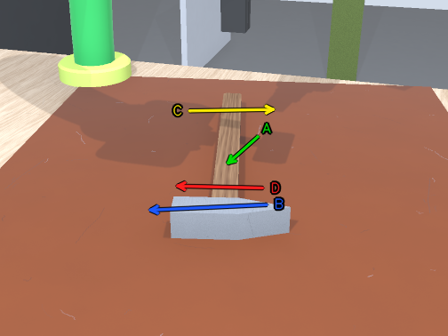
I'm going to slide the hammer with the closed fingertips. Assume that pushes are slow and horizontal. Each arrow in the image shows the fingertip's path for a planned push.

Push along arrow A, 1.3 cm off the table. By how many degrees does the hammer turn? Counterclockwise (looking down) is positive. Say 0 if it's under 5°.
16
